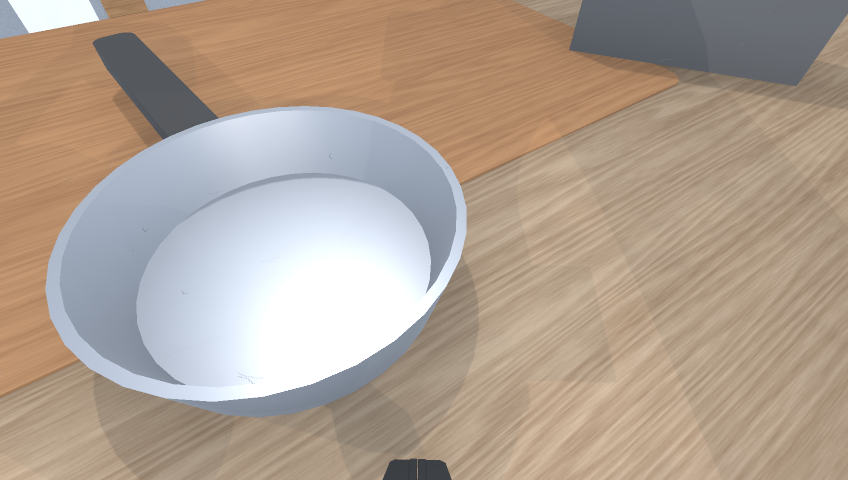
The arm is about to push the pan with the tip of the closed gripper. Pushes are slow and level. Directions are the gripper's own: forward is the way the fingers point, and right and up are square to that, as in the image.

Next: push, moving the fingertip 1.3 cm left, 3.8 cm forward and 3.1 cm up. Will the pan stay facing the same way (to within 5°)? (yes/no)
no

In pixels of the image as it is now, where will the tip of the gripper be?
(385, 313)

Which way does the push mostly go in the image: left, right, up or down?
up

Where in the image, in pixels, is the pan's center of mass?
(271, 231)
